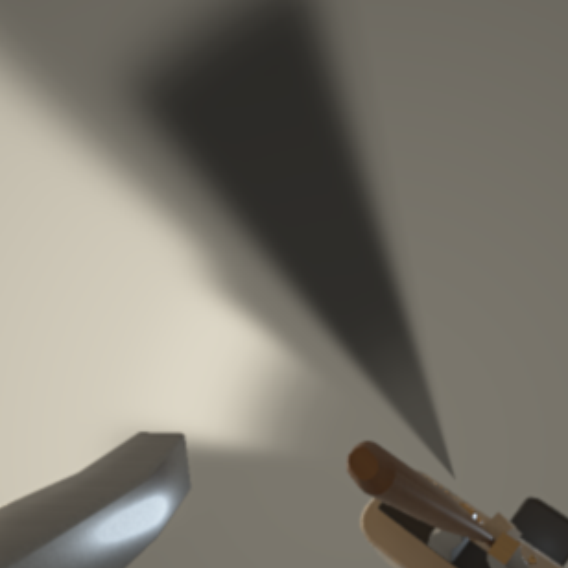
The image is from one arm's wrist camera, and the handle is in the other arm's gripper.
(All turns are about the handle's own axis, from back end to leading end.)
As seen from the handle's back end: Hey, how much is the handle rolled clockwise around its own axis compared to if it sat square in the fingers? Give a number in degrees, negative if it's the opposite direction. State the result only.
-12.9
